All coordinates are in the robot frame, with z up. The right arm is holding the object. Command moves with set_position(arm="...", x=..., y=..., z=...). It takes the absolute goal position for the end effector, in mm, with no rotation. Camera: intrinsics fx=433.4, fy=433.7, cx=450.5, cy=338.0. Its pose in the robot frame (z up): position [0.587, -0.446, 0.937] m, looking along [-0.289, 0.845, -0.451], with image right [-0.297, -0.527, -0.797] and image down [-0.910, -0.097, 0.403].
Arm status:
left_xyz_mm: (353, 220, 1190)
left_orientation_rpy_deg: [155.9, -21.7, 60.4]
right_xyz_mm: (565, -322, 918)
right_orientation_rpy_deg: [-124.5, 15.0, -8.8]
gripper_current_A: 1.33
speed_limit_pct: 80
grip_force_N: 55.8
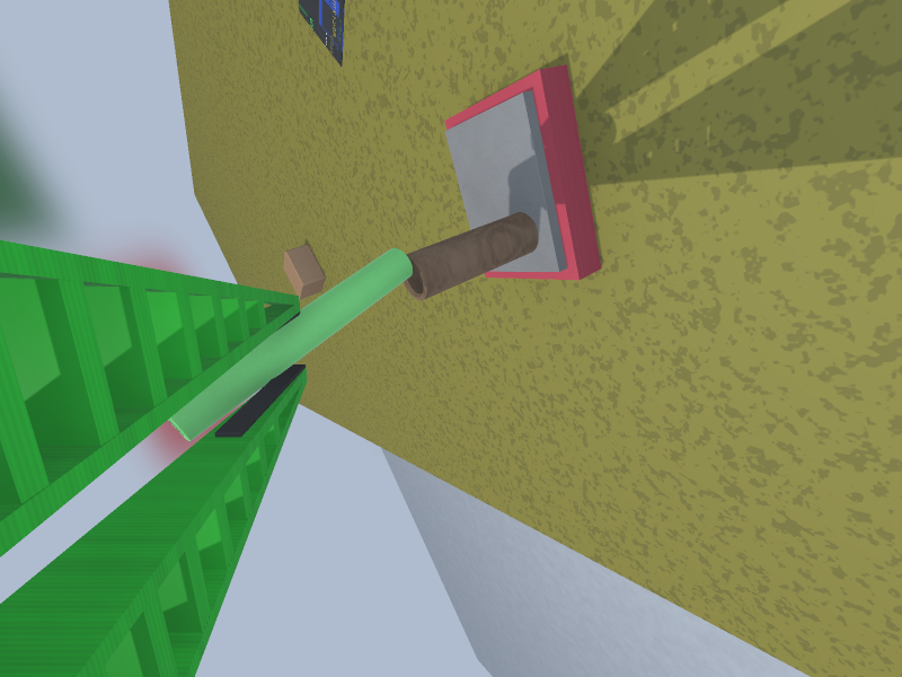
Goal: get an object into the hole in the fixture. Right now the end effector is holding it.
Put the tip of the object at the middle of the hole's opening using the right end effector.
set_position(arm="right", x=559, y=-323, z=916)
